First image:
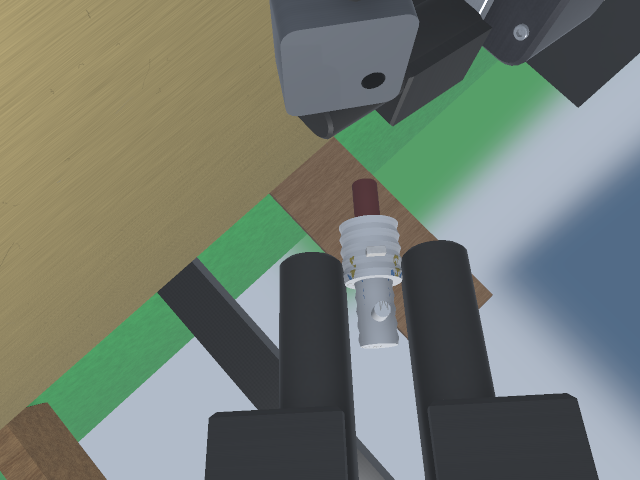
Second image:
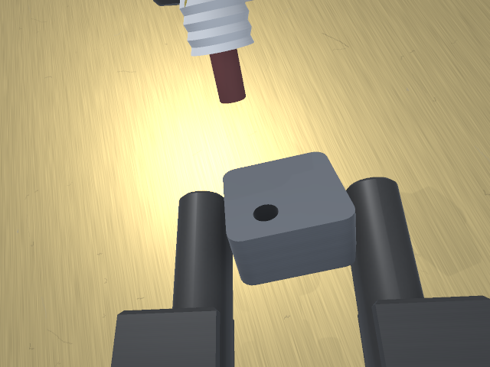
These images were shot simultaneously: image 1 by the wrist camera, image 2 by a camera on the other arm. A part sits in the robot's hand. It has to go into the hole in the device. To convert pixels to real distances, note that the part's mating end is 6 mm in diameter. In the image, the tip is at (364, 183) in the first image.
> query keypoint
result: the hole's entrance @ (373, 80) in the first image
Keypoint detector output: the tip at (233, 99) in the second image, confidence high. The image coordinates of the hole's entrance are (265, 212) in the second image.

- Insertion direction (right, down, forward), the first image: [-0.20, -0.93, 0.32]
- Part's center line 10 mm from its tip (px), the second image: (223, 53)
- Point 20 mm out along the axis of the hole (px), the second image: (250, 143)
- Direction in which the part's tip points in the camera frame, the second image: [0.19, 0.88, 0.44]
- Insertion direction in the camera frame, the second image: [0.20, 0.80, 0.57]
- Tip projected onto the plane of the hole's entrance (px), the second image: (255, 193)
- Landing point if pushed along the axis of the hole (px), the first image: (340, 90)

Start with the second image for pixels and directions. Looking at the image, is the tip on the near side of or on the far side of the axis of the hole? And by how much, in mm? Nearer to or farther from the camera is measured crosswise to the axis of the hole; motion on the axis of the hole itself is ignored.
9 mm to the far side

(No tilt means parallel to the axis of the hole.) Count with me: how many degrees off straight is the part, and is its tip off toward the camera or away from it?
9 degrees, toward the camera.

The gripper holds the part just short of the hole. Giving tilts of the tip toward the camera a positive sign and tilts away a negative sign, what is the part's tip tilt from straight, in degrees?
+9°

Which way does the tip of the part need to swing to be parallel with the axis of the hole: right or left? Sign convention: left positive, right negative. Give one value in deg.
-1

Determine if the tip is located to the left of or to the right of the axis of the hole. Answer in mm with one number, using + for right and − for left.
-2

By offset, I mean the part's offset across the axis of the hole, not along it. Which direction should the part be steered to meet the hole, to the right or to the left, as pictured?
It should be steered to the right.
